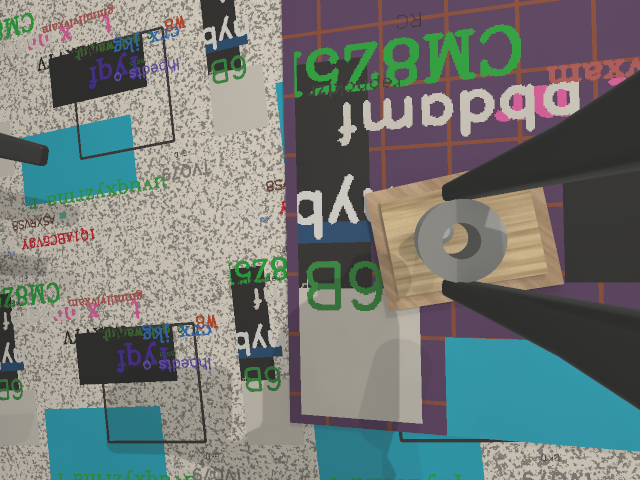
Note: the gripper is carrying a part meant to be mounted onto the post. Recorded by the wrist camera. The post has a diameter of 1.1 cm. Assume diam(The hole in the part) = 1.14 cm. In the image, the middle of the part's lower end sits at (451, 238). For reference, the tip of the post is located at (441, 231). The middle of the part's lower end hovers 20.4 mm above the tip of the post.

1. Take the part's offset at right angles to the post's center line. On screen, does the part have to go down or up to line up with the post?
Up

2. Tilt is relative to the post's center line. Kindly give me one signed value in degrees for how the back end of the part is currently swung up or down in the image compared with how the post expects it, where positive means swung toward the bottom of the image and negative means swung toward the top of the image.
+4°

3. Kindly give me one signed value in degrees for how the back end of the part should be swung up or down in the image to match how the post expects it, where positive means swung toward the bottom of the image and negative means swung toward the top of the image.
-4°

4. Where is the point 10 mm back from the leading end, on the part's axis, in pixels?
(456, 239)

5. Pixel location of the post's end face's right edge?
(449, 230)

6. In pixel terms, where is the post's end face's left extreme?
(432, 231)

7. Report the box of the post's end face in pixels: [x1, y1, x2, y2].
[432, 222, 449, 239]

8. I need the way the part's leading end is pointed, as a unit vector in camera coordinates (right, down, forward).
[0.20, -0.06, 0.98]

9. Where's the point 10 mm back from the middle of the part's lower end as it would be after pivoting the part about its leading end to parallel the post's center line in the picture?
(457, 237)

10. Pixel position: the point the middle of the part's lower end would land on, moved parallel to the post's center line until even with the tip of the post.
(442, 238)
